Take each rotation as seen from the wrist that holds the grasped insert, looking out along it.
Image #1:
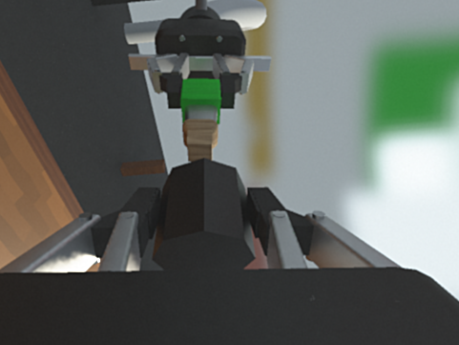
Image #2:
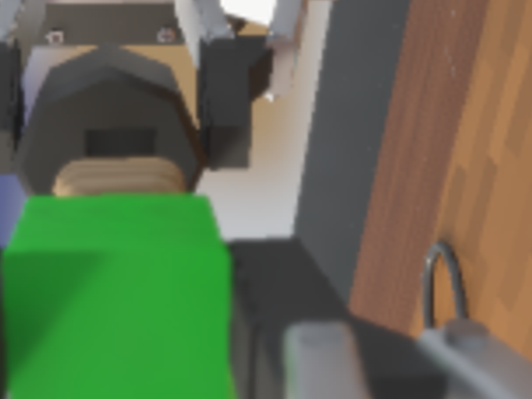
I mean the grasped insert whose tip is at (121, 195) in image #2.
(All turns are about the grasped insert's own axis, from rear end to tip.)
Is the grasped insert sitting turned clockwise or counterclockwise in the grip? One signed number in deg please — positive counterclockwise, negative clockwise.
-1

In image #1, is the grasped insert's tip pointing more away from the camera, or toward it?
toward
